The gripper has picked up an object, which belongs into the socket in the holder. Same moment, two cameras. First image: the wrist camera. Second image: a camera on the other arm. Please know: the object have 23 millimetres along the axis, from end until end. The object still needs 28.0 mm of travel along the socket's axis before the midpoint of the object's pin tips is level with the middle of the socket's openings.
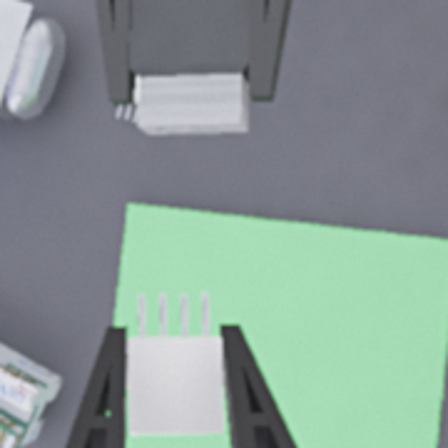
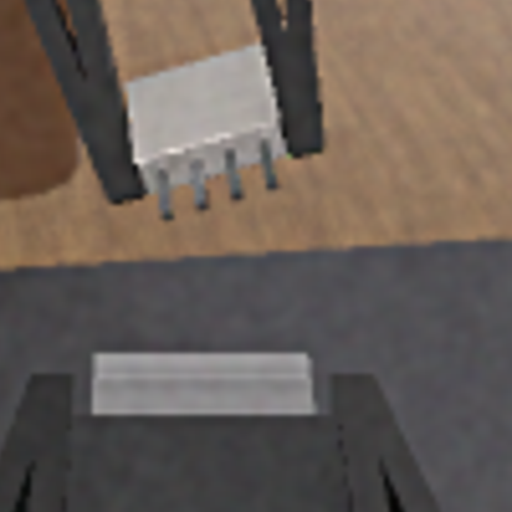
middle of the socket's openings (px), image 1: (193, 128)
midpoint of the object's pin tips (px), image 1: (173, 293)
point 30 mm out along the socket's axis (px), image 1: (188, 306)
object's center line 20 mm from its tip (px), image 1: (175, 417)
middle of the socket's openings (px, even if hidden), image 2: (200, 389)
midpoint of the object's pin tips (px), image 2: (219, 201)
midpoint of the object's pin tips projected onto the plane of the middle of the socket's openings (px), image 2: (230, 378)
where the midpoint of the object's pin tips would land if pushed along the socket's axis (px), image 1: (177, 127)
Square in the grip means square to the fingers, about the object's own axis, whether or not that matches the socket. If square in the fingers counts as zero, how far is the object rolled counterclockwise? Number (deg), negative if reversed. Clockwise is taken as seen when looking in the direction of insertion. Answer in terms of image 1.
-2
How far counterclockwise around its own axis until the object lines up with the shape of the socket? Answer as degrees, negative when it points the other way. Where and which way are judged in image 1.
+17
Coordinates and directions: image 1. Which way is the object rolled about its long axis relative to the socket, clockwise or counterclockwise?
clockwise
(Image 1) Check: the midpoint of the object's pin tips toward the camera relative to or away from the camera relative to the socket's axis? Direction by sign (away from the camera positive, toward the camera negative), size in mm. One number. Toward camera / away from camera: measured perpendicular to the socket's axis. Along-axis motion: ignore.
-0.5
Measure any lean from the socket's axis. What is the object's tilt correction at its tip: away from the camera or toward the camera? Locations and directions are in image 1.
The tip needs 4° toward the camera.
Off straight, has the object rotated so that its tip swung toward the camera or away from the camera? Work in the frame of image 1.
Away from the camera
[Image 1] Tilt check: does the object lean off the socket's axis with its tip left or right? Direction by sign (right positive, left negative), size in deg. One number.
-3
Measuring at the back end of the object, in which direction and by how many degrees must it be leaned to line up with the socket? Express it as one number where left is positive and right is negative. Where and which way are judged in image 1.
+3°
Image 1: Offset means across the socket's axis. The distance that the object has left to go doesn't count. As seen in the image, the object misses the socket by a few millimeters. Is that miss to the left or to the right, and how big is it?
To the left, 2.6 mm
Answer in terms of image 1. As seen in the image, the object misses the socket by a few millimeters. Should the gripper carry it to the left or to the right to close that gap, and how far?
To the right, 2.6 mm
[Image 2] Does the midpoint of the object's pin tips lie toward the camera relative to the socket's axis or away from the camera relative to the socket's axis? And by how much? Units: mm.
toward, 0.9 mm
